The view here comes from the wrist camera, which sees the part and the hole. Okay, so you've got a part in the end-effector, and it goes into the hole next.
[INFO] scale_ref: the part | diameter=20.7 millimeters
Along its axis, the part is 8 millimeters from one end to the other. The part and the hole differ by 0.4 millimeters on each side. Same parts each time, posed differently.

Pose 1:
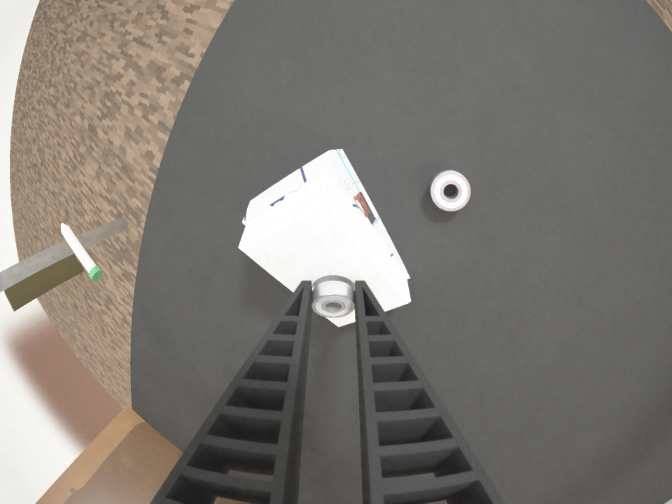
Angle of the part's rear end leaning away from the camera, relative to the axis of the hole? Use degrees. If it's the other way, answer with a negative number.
0
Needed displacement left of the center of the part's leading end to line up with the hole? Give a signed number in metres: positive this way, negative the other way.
0.0000
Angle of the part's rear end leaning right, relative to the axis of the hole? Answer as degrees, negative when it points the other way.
0
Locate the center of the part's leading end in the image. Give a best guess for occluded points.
(333, 293)

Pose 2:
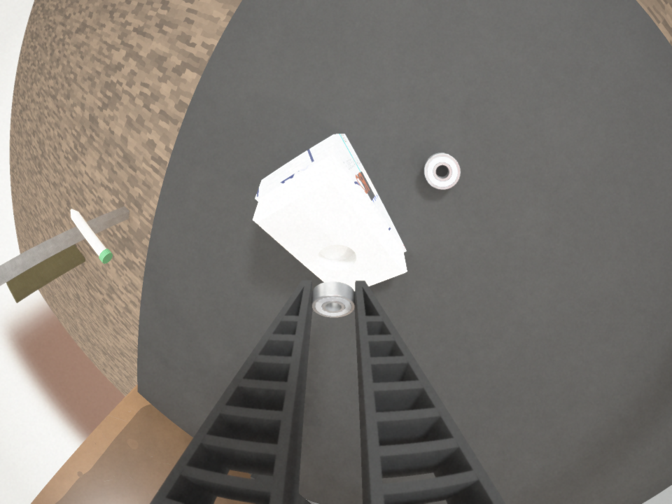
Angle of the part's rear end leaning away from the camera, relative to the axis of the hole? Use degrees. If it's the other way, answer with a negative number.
0
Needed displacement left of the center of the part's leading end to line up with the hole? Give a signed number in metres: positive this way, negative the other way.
-0.0016
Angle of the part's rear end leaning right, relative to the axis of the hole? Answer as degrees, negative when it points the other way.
0
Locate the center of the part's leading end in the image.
(333, 293)

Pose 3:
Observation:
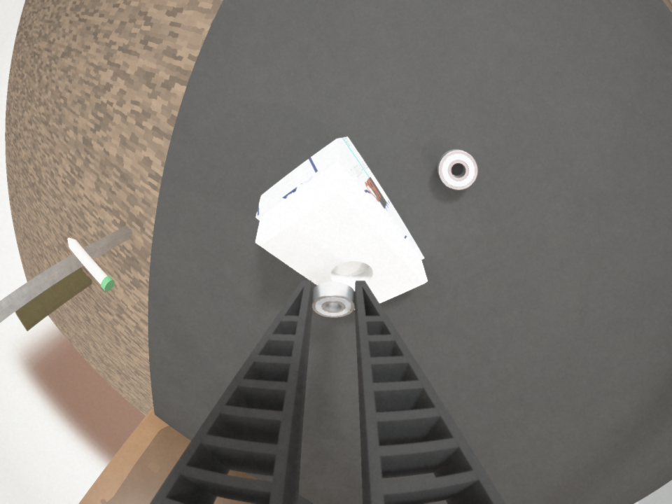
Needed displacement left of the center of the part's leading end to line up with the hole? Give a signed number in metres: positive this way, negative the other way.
-0.0097
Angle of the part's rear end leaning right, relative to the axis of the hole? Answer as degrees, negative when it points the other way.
-3
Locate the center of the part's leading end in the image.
(333, 293)

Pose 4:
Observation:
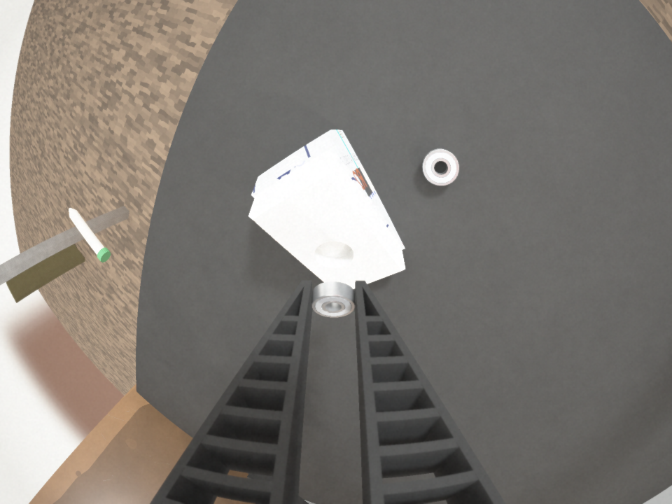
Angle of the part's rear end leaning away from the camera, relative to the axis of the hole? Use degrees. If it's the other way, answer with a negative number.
0
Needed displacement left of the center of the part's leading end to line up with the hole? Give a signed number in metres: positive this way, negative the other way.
0.0000
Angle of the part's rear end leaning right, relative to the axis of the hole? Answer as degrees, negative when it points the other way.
0
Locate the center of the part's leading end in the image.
(333, 293)

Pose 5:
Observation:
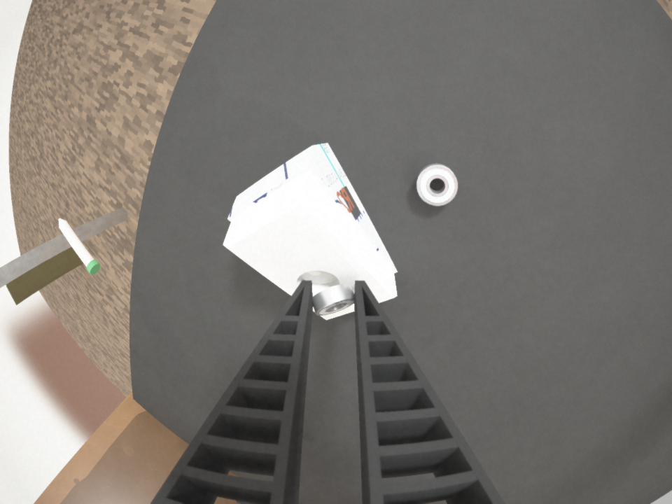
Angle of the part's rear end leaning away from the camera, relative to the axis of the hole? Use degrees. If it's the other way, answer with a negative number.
+16
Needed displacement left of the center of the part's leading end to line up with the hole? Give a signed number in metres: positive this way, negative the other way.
+0.0066
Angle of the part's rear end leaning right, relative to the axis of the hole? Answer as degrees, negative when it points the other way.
+21
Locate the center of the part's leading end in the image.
(331, 293)

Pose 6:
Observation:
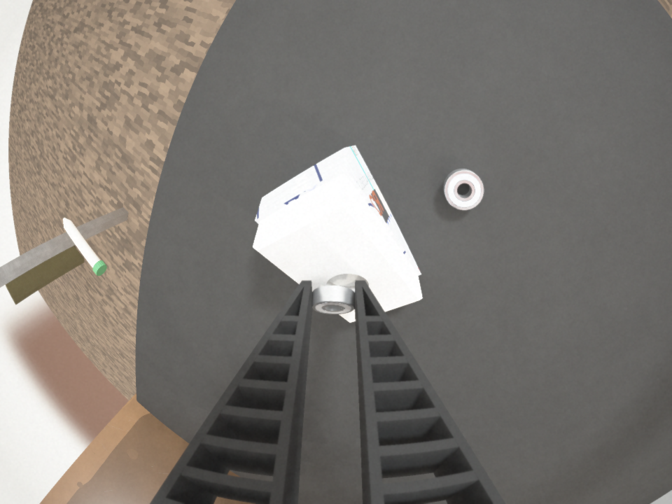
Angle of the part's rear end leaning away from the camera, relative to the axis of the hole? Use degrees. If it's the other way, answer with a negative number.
+13
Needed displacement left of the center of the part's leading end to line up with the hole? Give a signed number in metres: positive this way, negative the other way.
-0.0068
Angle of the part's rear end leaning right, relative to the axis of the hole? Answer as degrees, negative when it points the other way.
-1
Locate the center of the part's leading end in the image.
(333, 293)

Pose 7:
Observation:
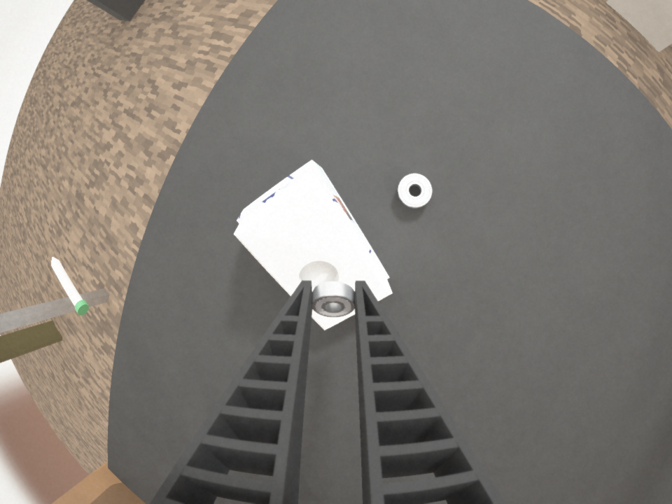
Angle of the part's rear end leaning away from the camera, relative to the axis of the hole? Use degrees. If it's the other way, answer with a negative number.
+19
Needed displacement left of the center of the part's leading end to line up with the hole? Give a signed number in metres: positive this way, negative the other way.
+0.0068
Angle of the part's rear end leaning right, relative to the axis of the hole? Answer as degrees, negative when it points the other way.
-6
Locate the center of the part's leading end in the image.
(333, 293)

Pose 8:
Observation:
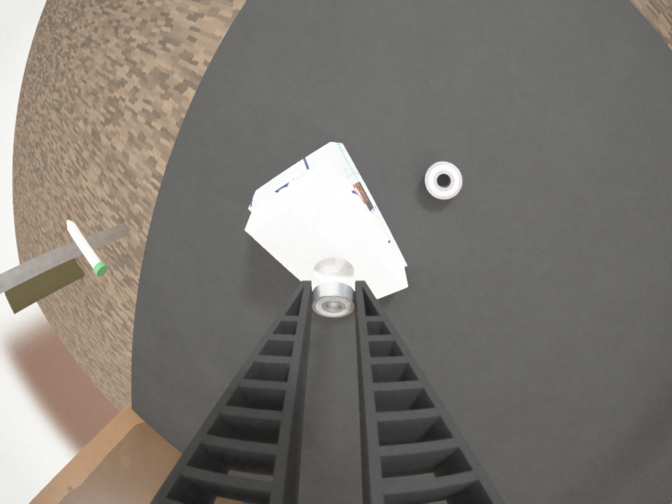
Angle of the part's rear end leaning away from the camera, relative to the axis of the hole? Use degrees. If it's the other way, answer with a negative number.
+4
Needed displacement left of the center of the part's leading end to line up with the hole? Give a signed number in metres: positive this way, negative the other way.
+0.0001
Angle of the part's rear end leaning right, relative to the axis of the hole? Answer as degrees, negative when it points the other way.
0
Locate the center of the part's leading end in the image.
(333, 293)
